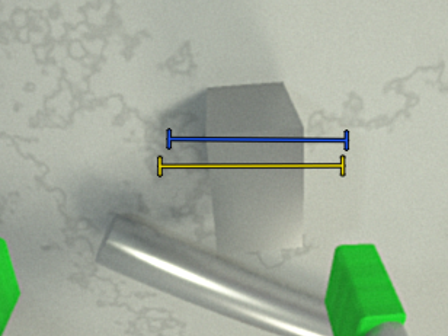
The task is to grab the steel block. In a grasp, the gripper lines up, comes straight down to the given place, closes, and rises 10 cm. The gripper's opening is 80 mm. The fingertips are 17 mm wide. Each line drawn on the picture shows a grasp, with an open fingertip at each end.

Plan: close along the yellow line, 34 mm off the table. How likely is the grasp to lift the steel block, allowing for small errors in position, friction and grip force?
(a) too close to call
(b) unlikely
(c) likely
c
